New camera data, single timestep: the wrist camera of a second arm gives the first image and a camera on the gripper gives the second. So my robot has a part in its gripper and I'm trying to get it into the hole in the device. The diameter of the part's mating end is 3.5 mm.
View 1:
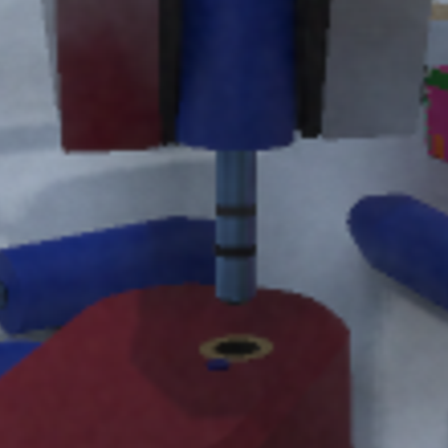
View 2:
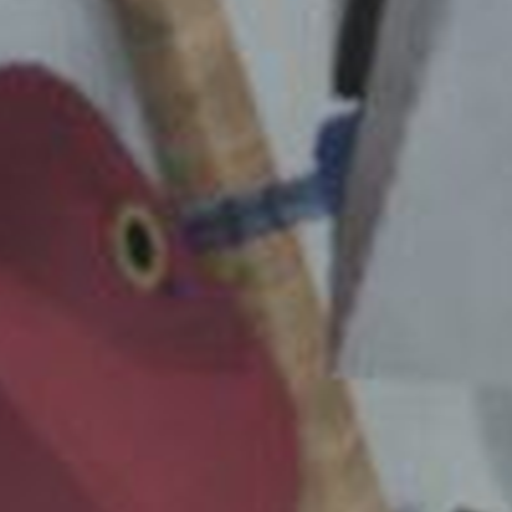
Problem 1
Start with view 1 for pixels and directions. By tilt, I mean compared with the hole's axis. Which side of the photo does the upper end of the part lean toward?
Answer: The right.

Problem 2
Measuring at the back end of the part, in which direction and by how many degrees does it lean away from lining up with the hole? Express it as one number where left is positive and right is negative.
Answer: -2.4°

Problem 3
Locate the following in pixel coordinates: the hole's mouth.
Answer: (236, 348)

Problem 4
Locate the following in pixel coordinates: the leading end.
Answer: (235, 301)

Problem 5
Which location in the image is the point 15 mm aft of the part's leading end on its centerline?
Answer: (236, 129)

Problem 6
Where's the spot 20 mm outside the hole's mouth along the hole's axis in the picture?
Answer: (227, 124)

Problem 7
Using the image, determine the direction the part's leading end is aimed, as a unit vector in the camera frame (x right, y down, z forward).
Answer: [-0.02, 0.99, 0.14]

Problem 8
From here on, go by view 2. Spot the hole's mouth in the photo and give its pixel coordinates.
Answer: (139, 245)

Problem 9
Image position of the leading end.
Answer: (189, 234)

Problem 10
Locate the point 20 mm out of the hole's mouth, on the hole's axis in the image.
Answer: (379, 192)

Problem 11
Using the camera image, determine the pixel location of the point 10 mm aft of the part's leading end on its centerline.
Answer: (303, 198)

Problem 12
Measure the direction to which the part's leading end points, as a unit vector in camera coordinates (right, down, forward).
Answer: [-0.80, 0.20, 0.56]

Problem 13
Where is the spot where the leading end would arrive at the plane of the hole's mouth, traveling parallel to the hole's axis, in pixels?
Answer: (139, 245)

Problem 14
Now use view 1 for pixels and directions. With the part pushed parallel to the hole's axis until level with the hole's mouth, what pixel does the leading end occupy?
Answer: (237, 348)
